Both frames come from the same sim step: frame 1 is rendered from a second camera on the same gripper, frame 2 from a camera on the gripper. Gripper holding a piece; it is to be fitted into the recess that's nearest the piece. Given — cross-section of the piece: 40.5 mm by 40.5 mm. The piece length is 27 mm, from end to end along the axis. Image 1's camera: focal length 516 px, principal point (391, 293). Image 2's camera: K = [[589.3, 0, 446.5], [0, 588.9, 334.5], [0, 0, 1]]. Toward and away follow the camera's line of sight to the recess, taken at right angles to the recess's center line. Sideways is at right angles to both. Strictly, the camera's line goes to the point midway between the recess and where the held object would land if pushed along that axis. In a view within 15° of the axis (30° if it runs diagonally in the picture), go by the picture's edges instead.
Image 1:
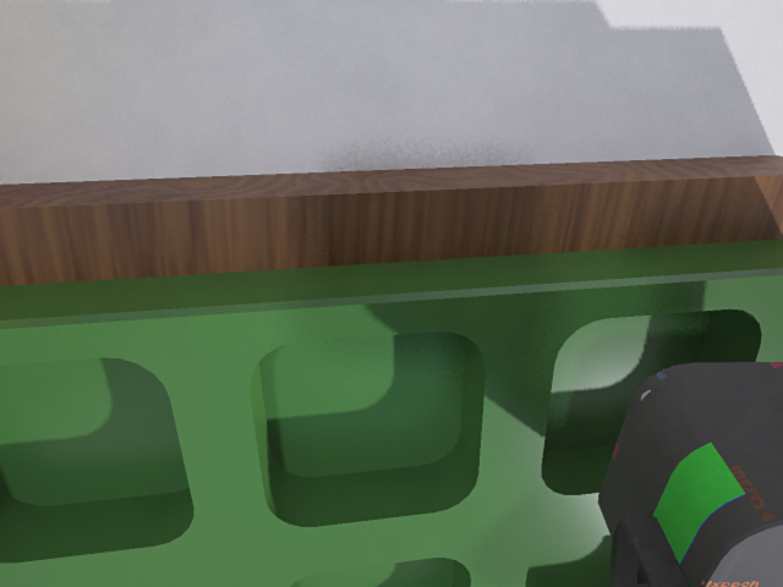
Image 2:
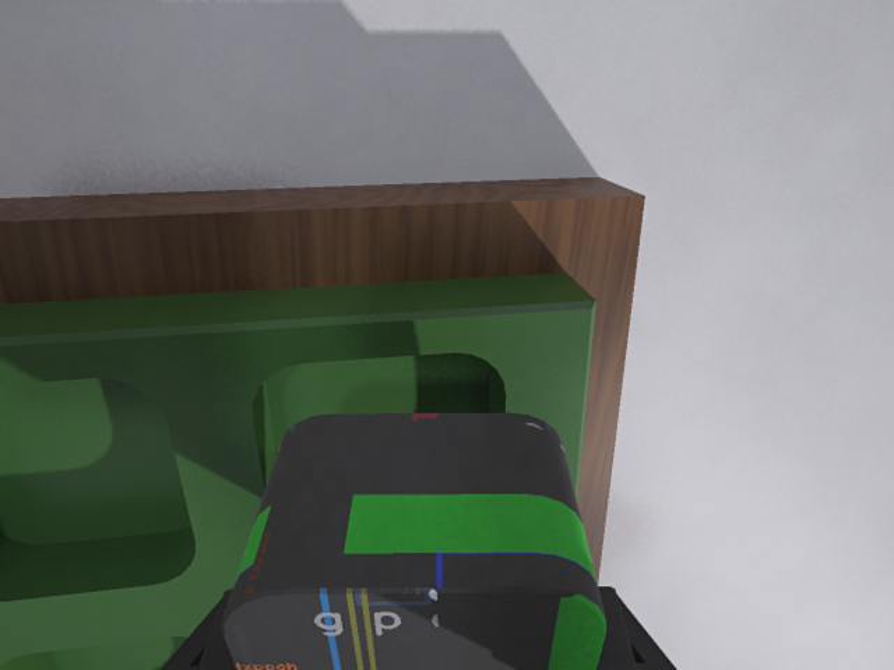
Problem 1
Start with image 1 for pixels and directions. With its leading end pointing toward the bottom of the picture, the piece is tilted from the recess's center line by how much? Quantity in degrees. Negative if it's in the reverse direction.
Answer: -12
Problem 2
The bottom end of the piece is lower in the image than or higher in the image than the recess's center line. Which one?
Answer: higher
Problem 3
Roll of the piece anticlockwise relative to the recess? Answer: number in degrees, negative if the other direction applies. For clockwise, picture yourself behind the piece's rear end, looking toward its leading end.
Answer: 0
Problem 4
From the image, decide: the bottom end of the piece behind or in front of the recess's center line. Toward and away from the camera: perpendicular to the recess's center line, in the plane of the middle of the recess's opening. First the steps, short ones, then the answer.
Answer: Image 1: leading end at (727, 448), recess at (648, 408)
Image 2: leading end at (423, 511), recess at (386, 466)
Let g be the gap along the axis, d the offset away from image 1's camera, and s the offset downward in image 1
s ≈ -4.9 mm
In image 1 it looks 12.8 mm out along the axis: 0.75 g + 0.66 d + 0.02 s = 12.8
In image 2 it looks 5.2 mm across the axis (right is positive): 0.71 d - 0.7 s = 5.2
Solving: g = 15.0 mm, d = 2.5 mm
Answer: behind
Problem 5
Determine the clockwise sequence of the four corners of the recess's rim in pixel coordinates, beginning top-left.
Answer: (560, 322), (773, 305), (718, 478), (536, 500)
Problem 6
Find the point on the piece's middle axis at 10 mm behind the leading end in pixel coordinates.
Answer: (761, 498)
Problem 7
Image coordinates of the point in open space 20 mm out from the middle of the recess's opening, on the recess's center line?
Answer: (718, 479)
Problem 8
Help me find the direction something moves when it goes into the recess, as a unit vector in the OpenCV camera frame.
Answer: [-0.14, -0.40, 0.91]
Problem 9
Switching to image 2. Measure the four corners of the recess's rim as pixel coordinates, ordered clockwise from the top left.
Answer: (243, 367), (507, 348), (501, 546), (278, 571)
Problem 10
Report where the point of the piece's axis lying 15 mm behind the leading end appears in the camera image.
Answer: (420, 601)
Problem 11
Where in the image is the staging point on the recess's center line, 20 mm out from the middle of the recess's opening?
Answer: (392, 547)
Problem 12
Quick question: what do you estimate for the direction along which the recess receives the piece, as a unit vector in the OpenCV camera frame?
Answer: [-0.14, -0.40, 0.91]
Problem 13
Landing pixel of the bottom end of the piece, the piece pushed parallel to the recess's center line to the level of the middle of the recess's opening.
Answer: (415, 455)
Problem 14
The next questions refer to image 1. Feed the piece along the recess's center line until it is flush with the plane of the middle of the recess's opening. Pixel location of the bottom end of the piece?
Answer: (673, 399)
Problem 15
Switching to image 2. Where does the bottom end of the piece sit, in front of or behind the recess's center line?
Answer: in front
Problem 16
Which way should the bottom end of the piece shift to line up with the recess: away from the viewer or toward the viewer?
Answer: away
